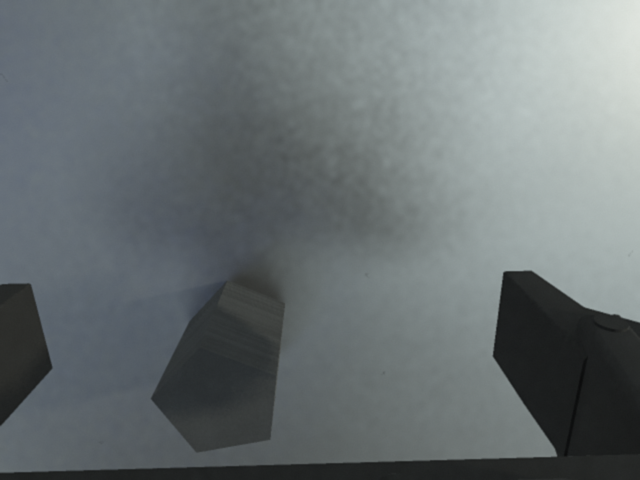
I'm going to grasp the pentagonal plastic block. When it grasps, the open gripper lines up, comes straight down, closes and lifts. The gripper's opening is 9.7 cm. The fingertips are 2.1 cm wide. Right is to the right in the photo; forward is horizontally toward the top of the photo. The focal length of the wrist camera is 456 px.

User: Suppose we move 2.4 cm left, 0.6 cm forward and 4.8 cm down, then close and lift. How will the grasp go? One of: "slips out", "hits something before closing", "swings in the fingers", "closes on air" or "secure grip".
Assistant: closes on air
